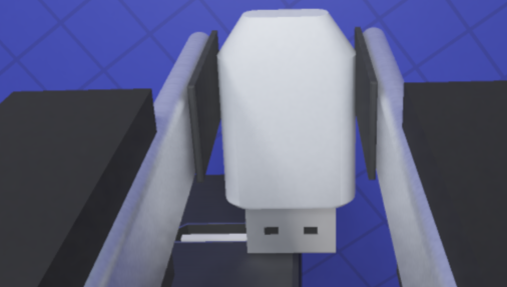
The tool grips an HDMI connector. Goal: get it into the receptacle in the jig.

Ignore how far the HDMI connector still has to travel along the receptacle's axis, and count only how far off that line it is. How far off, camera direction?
6 mm too close to the camera.

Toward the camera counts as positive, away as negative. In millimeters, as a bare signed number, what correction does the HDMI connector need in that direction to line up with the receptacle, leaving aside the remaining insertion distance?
-6

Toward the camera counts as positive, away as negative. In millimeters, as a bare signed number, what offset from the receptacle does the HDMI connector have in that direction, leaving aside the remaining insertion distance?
6

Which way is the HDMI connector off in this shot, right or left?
It's off to the right.
